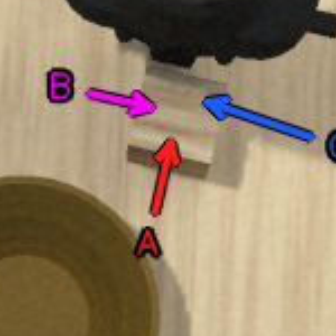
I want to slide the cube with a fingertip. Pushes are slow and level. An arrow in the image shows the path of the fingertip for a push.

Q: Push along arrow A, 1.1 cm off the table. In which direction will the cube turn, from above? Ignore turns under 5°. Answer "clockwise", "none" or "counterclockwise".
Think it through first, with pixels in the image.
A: The push goes from [155, 212] to [171, 142].
In the image, it goes mostly up.
The center of mass is at [176, 123]. Projected to the push's height, it's at [175, 127].
The push's line passes through the center of mass.
Pushing up, through the center of mass, slides it with almost no turn.
Answer: none
